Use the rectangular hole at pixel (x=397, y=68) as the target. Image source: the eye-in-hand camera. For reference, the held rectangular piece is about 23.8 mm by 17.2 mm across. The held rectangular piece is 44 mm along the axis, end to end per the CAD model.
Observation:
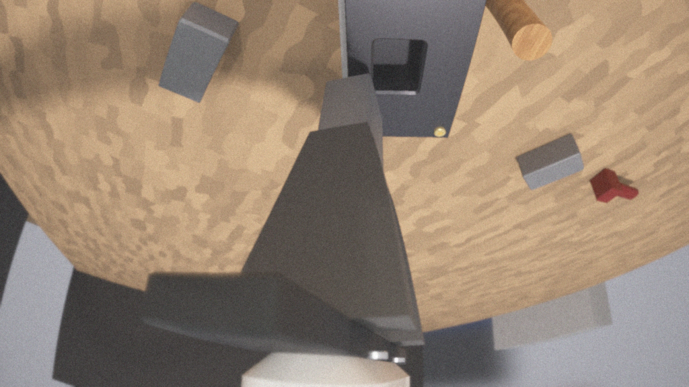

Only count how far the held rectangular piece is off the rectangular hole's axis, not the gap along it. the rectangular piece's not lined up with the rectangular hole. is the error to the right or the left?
to the left
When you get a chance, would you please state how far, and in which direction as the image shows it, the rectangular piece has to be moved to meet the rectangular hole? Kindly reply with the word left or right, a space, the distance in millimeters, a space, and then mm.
right 17 mm
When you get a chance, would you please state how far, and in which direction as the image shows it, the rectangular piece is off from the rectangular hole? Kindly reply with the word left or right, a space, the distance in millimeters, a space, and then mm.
left 17 mm
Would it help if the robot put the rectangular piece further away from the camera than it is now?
No
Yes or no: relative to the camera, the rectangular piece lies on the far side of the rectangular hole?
Yes
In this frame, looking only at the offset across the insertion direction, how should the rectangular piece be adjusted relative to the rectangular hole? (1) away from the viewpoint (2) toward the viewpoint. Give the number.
2
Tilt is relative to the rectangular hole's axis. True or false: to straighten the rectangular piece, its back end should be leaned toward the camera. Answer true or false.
false
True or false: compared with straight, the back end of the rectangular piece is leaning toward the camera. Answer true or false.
true
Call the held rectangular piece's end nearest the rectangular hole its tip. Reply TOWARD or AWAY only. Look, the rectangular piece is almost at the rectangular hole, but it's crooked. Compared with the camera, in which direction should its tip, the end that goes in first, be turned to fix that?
TOWARD
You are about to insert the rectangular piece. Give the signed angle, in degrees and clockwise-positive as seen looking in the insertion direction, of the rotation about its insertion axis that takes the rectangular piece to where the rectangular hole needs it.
+13°
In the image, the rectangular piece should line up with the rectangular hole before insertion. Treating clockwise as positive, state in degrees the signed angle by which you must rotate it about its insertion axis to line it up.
+13°
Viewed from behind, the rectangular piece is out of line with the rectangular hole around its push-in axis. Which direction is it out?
Counterclockwise
